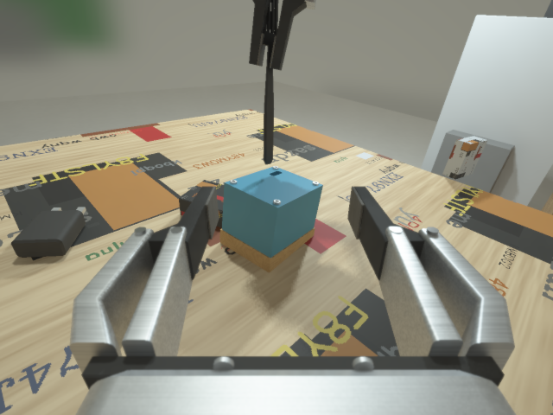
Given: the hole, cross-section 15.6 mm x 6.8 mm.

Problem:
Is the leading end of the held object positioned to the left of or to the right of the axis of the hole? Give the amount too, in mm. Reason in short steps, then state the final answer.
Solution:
Leading end at (268, 164), hole at (275, 173)
Gap along the axis ≈ 11.3 mm
Pushed straight in, it lands at (266, 175)
Its miss has a component of 8.8 px to the left
Scale that way ≈ 1.04 px/mm
Offset = 8.8 / 1.04 = 8.5 mm
So: Left, 8.5 mm

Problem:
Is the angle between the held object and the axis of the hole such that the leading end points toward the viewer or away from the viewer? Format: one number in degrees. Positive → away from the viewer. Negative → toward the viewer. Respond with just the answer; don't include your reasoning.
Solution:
-9

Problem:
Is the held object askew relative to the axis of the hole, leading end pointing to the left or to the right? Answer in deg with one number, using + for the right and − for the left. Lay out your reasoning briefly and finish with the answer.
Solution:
Leading end at (268, 164)
50 mm back along its center line: (269, 107)
If it were straight, that would be at (274, 108)
The difference has a component of 6.3 px to the left
At about 1.16 px/mm, that's 6.3 / 1.16 = 5.4 mm
Its back end leans asin(5.4 / 50) = 6° that way, so its leading end points to the right
So: +6

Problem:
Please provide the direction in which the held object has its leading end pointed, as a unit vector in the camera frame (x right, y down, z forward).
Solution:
[-0.02, 0.95, 0.31]

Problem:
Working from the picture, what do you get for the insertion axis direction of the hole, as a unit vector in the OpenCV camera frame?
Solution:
[-0.13, 0.88, 0.46]

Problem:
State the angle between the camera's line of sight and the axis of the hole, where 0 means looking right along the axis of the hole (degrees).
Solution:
69°

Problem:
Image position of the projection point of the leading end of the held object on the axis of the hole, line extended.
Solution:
(277, 162)
